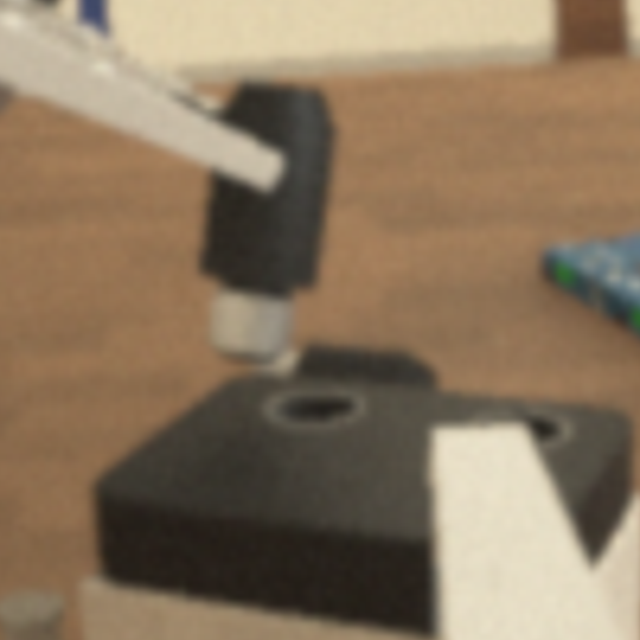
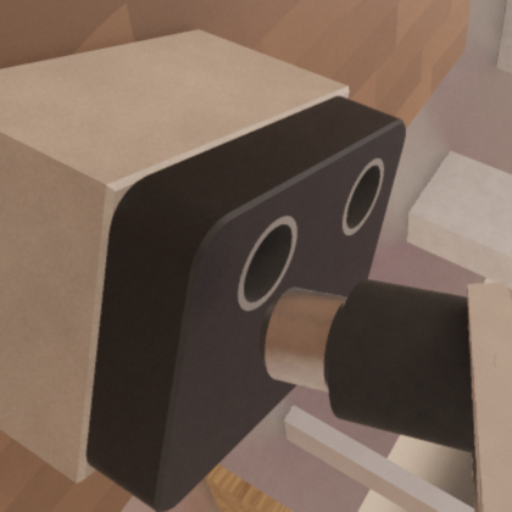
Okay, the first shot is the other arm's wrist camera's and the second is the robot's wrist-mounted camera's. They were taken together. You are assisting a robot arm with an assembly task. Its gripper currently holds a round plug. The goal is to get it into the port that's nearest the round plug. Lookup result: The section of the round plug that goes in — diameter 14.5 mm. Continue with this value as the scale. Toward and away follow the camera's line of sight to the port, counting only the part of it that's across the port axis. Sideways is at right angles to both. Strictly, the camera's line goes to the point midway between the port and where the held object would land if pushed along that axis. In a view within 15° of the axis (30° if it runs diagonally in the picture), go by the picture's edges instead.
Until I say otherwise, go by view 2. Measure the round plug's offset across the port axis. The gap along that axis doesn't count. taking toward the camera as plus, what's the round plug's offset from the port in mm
+7 mm

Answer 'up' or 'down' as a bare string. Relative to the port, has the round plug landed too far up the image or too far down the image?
down

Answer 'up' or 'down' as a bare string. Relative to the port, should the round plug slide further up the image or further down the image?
up

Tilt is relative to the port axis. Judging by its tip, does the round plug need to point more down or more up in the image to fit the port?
up

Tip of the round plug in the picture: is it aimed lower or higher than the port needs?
lower

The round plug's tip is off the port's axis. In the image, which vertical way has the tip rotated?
Down
